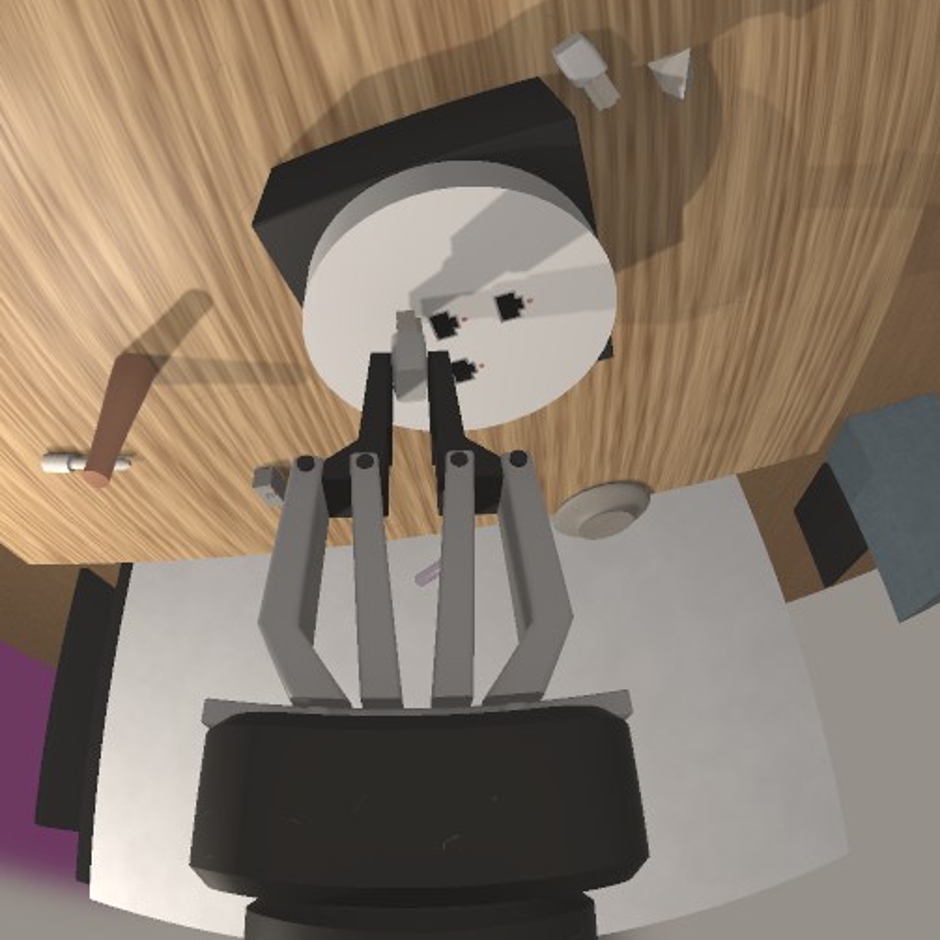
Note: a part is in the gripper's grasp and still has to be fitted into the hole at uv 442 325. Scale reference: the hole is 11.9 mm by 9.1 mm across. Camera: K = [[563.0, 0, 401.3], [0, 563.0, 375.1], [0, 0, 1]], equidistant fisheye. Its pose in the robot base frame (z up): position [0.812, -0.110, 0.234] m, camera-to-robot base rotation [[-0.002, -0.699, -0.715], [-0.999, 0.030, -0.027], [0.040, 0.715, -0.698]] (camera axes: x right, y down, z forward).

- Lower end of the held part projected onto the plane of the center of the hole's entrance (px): x=405, y=313
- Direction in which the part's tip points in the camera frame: [-0.05, -0.68, 0.73]
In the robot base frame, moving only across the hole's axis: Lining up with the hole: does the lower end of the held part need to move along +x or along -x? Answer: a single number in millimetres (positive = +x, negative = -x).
-6.3
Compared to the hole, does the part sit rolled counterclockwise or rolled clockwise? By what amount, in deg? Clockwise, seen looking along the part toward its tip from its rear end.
19 degrees clockwise
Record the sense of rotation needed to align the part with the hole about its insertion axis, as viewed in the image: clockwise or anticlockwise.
anticlockwise
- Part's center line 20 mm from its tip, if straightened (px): x=408, y=362
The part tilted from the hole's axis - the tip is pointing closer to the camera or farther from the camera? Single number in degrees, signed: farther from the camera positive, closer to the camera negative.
3
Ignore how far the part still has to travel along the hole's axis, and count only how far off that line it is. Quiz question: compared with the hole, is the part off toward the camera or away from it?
Toward it
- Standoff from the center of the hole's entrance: 5.3 mm
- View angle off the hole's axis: 41 degrees
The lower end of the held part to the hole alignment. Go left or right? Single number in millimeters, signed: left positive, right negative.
-13.4
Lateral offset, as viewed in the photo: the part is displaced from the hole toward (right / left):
Left
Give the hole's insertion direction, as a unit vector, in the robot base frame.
[0.00, 0.00, -1.00]
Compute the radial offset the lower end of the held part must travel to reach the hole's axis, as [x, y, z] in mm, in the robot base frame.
[-6.3, -14.1, 0.0]
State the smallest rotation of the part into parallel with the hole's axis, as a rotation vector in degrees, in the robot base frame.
[-1, -3, 0]
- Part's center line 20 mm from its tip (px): x=408, y=359
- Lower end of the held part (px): x=405, y=323
